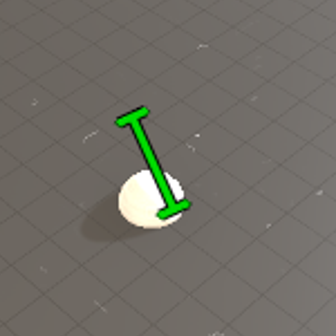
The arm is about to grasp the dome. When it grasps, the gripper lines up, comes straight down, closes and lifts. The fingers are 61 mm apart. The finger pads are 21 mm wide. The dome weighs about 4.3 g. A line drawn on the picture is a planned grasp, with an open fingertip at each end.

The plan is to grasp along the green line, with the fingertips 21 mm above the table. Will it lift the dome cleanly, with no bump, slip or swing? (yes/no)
no
